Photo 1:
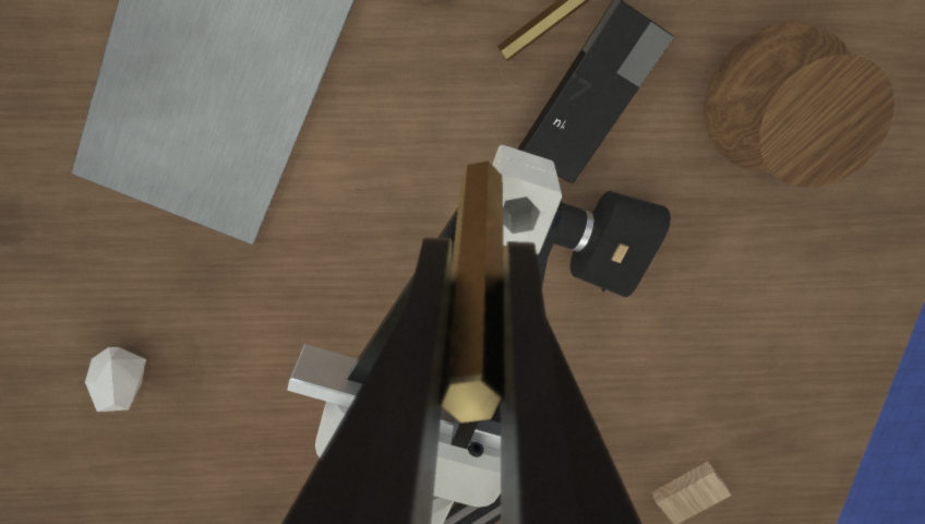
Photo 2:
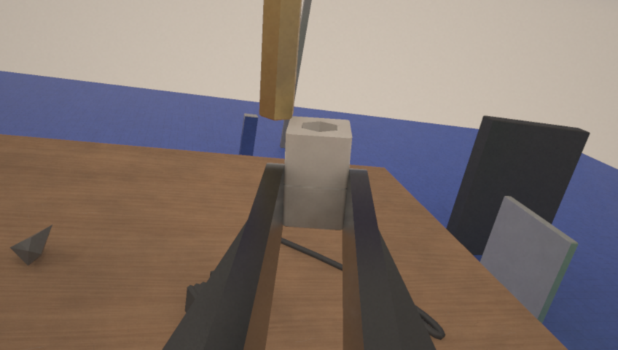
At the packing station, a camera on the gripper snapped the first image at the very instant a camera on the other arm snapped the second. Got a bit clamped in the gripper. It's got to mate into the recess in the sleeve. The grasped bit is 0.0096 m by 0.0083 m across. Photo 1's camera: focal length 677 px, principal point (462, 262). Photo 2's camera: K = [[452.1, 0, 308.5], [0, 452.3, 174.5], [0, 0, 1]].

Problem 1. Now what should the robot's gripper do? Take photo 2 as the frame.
Tilt the bit's rear end 6° away from the camera, pivoting on its tip. Shift the bit 10.9 mm right and 6.6 mm towards the camera. Then slide it straight in.
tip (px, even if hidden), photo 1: (481, 178)
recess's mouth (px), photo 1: (519, 215)
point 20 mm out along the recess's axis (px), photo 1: (522, 252)
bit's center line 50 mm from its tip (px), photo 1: (475, 309)
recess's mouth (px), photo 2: (319, 126)
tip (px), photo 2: (276, 115)
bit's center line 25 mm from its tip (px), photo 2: (282, 13)
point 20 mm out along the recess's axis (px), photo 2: (325, 41)
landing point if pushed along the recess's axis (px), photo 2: (276, 117)
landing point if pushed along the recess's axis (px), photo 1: (481, 177)

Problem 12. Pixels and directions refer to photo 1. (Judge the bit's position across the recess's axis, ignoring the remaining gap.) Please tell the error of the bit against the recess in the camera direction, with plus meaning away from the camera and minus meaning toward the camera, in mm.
-9.4 mm
